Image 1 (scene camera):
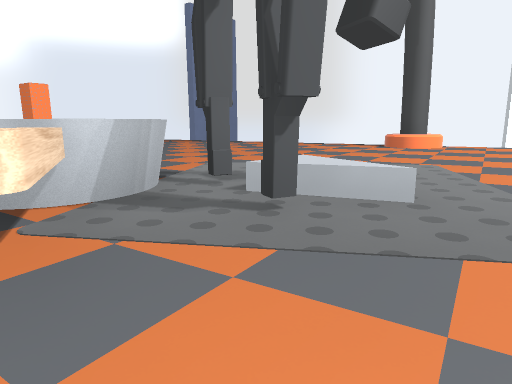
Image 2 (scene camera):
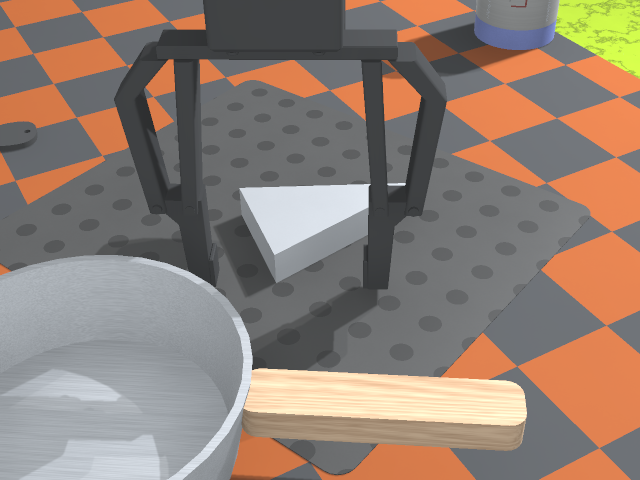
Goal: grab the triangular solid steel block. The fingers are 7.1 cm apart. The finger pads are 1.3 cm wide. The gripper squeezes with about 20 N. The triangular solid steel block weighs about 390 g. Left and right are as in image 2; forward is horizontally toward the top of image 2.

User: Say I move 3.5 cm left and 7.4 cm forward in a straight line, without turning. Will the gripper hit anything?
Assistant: Yes
